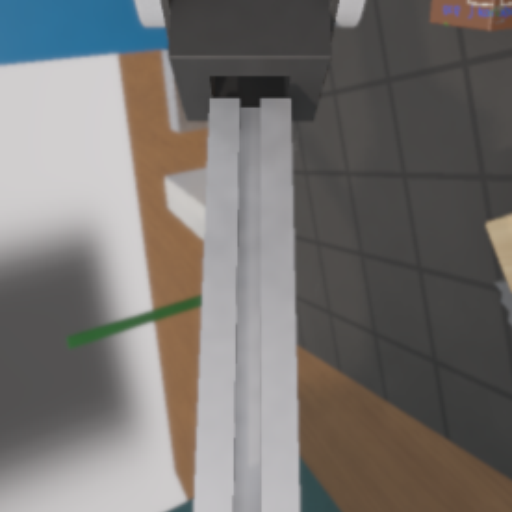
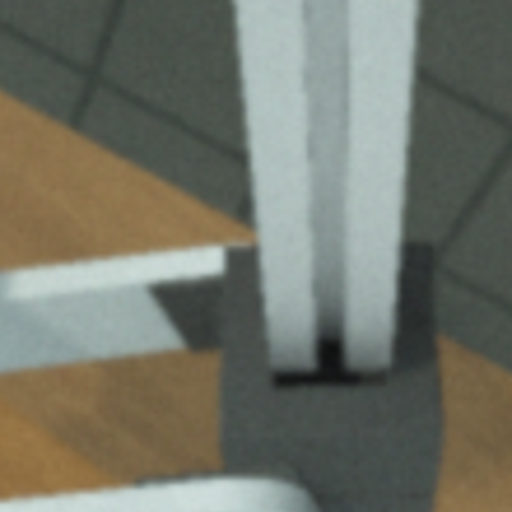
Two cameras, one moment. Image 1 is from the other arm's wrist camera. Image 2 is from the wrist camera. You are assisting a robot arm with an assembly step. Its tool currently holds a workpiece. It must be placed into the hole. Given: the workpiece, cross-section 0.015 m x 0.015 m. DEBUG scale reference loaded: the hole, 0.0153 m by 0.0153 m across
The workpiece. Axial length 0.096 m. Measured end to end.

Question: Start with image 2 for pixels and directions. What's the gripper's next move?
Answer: It's lined up and straight, so push it straight in.
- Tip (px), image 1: (250, 114)
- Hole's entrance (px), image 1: (249, 94)
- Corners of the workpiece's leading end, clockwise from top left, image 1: (209, 98), (290, 98), (285, 128), (214, 128)
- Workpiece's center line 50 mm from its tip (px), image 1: (247, 392)
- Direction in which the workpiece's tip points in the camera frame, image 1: [0.01, -0.94, 0.35]
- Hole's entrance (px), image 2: (329, 334)
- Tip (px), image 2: (329, 317)
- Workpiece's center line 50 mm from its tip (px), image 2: (326, 76)
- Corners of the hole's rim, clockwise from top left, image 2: (272, 286), (384, 283), (389, 385), (271, 388)
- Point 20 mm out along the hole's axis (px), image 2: (327, 256)
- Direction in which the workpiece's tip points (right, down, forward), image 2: [-0.01, 0.55, 0.84]
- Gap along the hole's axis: 0.45 cm
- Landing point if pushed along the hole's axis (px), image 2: (330, 333)
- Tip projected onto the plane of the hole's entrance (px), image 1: (250, 94)
